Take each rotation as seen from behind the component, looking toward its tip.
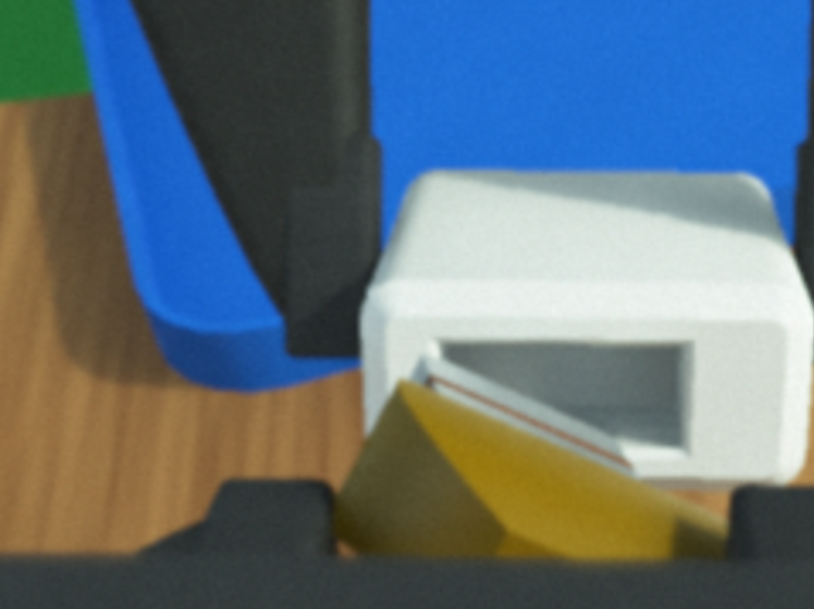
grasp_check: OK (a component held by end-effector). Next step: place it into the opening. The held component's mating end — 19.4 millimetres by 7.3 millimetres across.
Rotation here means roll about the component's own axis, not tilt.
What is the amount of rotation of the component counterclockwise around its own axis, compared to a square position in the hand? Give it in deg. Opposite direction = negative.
-29

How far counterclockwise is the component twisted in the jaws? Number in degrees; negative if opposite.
-29
